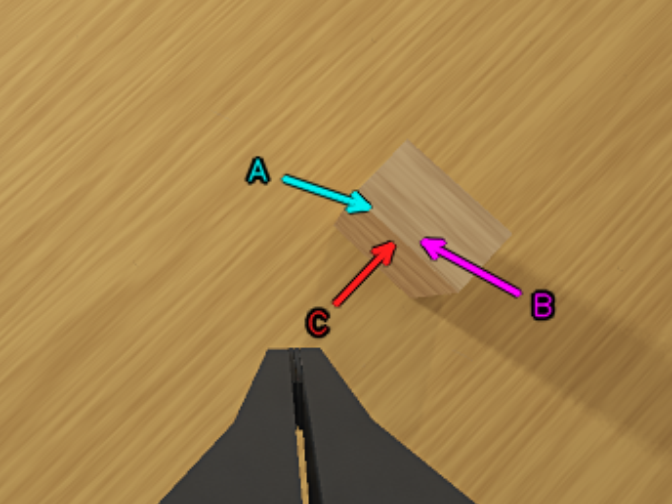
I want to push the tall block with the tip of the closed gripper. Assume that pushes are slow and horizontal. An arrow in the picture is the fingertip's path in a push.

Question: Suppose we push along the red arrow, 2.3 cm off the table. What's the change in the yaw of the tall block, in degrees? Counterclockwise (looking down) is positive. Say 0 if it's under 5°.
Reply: 0
